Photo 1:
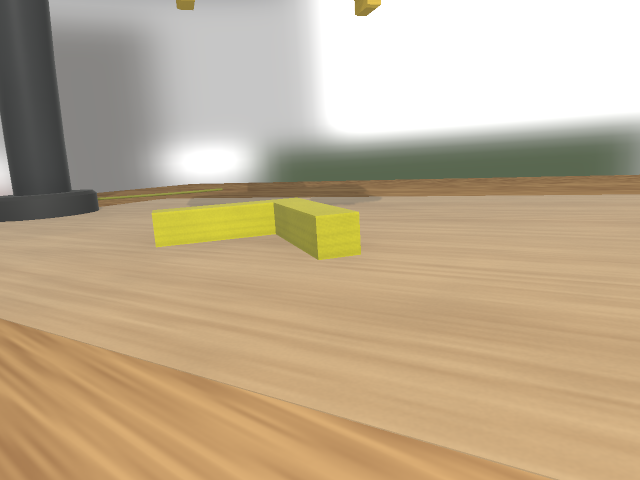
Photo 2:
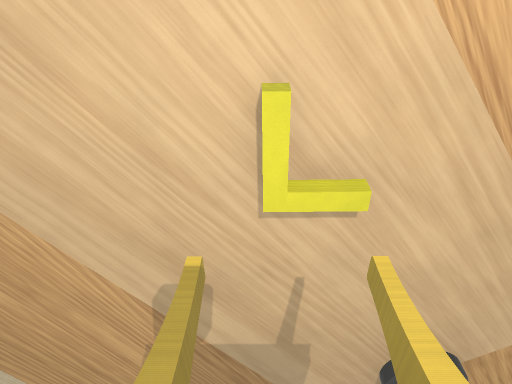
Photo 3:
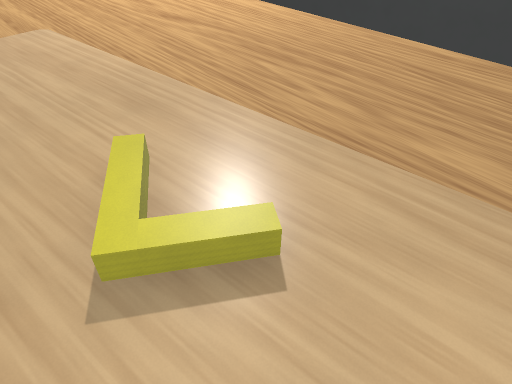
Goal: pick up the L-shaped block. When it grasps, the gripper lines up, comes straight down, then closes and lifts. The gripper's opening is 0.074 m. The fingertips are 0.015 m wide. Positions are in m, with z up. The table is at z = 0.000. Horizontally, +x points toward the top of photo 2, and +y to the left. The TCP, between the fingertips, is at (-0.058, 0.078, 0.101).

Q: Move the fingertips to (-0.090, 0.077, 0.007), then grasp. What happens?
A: A finger hits the L-shaped block on the way in.
